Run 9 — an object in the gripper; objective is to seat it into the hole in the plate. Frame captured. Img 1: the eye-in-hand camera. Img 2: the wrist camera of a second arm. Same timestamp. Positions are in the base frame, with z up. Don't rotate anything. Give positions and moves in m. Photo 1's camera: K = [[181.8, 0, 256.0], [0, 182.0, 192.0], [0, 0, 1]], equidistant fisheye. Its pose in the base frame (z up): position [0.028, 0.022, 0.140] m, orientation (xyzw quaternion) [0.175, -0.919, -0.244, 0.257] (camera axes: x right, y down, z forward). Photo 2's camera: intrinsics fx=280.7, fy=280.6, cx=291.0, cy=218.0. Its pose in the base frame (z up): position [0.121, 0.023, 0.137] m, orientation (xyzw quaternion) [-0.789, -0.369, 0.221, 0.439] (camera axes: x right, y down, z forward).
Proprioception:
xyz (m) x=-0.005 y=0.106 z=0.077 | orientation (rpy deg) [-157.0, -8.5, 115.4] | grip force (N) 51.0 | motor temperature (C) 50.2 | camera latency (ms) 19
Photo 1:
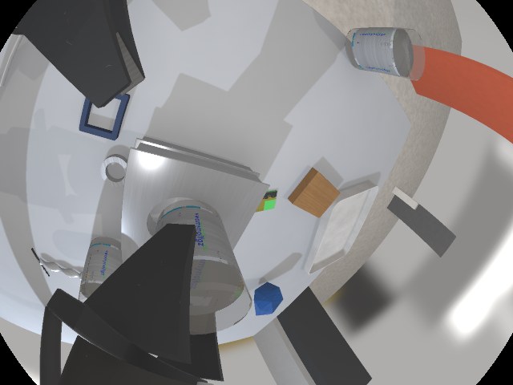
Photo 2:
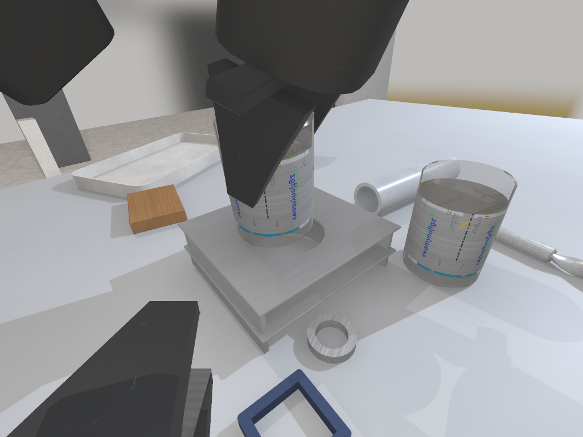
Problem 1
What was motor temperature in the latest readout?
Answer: 50.2 C

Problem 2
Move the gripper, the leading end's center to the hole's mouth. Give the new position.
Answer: x=0.002 y=0.109 z=0.072
